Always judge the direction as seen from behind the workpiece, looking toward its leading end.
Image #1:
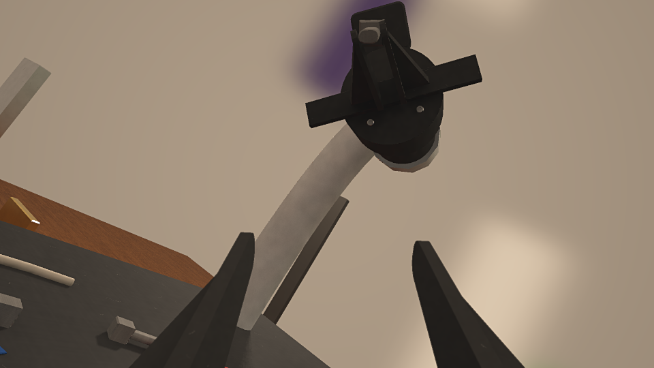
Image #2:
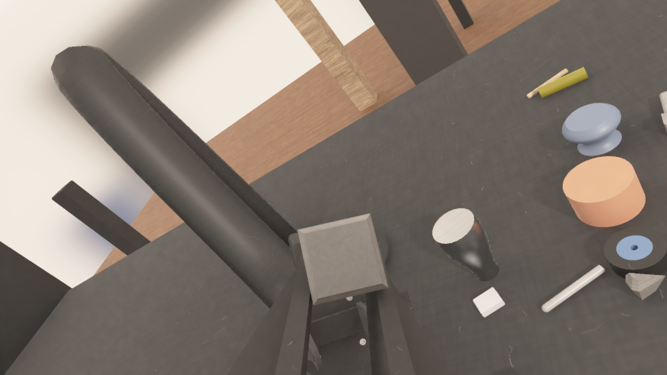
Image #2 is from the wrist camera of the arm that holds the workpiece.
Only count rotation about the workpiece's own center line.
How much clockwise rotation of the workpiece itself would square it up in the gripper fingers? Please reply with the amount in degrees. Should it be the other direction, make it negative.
16
